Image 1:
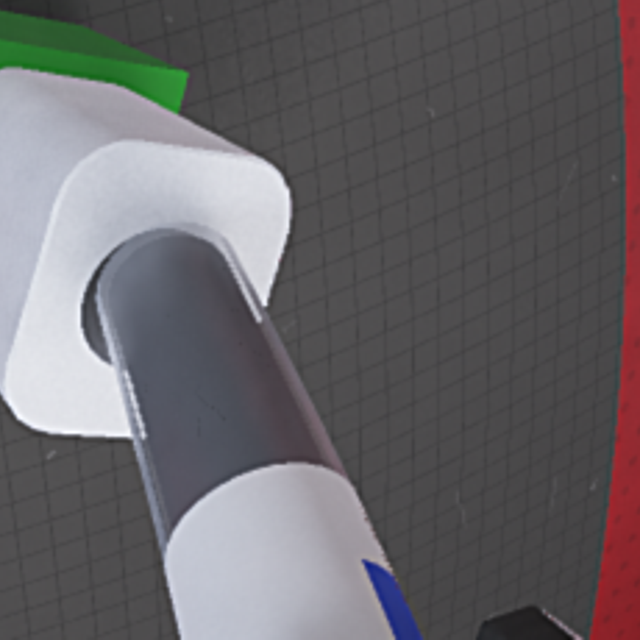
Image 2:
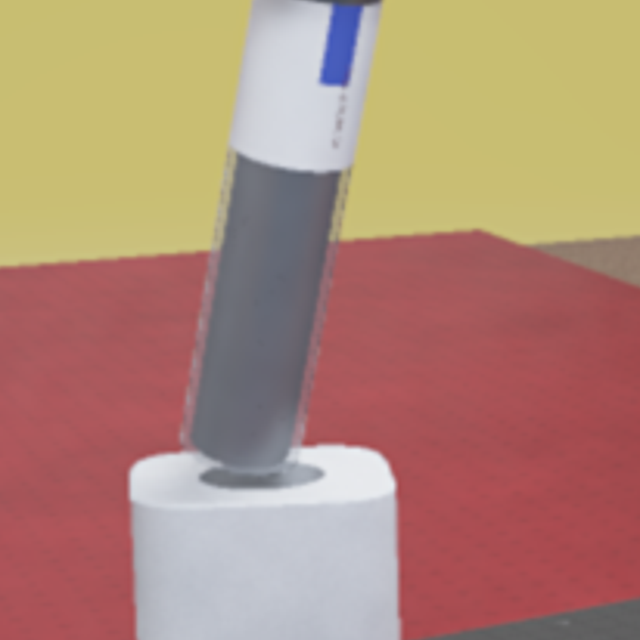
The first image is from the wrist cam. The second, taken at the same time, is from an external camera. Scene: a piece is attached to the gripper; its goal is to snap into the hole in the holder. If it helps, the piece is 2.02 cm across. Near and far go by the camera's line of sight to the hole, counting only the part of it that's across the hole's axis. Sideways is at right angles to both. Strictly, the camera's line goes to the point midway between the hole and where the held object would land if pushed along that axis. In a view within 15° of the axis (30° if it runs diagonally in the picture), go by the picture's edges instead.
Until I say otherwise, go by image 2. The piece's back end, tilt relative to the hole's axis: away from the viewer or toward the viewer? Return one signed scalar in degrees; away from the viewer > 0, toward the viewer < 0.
-10
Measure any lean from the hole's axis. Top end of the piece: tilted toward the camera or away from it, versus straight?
Toward
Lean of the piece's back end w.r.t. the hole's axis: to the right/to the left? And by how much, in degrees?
right, 11°
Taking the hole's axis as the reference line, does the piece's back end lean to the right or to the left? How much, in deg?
right, 11°
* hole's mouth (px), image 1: (151, 300)
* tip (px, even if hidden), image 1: (168, 284)
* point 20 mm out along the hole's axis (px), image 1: (214, 356)
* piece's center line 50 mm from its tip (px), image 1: (255, 518)
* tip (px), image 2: (238, 453)
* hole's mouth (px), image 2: (262, 475)
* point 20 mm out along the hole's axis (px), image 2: (258, 359)
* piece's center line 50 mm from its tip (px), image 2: (287, 173)
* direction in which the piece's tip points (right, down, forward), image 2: [-0.15, 0.92, 0.35]
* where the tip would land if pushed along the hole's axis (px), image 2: (239, 477)
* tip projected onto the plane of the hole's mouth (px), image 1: (156, 274)
